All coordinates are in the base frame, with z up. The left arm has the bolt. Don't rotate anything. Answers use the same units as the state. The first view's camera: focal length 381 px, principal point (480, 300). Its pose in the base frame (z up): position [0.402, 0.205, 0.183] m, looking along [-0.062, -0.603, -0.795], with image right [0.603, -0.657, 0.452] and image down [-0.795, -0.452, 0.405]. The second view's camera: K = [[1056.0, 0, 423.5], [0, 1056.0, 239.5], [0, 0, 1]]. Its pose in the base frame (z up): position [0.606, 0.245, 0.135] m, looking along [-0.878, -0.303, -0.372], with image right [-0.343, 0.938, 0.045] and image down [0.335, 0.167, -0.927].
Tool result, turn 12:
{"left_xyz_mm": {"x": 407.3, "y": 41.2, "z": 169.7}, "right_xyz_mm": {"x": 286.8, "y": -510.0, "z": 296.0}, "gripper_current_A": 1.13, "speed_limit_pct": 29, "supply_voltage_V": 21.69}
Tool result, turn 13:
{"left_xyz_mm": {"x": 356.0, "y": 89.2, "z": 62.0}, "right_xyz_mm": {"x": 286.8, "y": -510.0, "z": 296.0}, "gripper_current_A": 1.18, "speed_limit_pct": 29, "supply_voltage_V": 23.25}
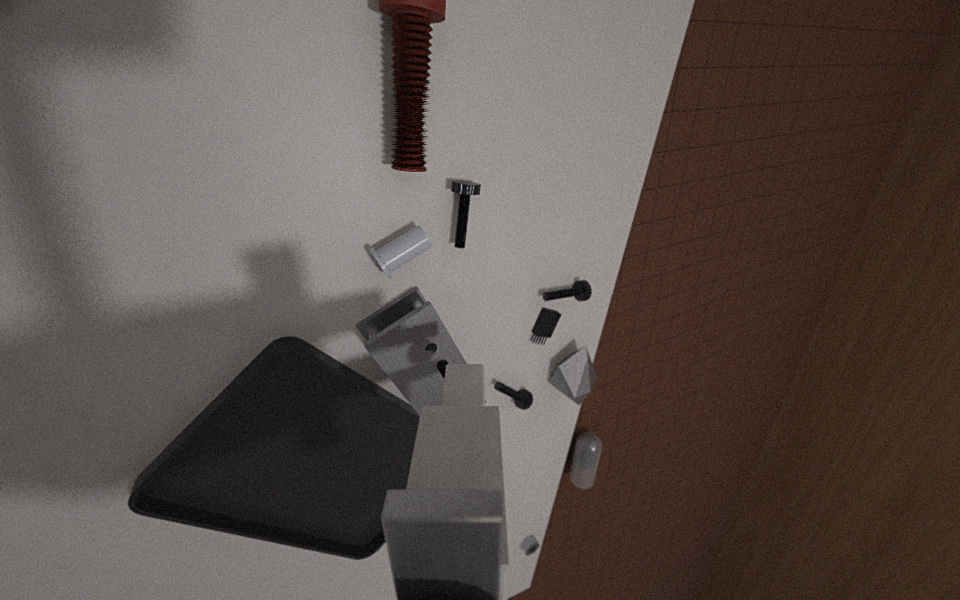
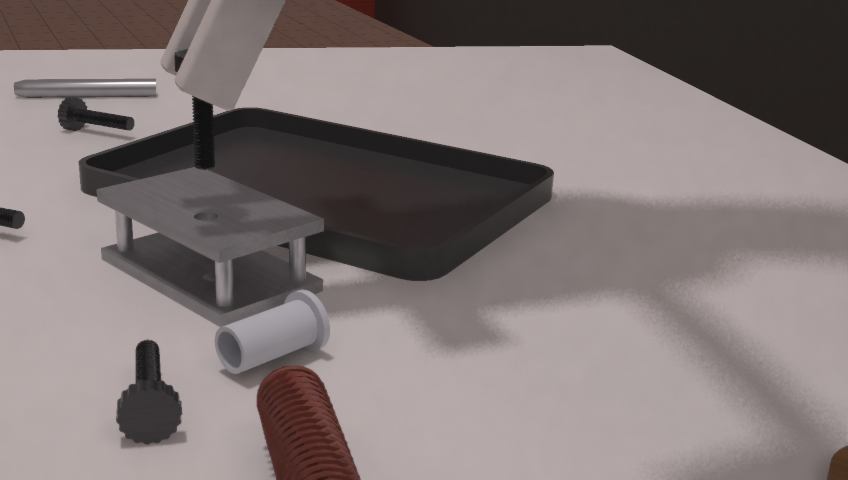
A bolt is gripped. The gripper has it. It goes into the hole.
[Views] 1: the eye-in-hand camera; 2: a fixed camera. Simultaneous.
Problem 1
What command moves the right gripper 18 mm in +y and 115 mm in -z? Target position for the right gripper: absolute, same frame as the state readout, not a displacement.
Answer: {"x": 286.8, "y": -492.0, "z": 181.0}
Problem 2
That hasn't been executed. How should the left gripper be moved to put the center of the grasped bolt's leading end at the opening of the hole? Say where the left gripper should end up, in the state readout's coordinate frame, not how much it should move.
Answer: {"x": 355.9, "y": 88.9, "z": 46.7}
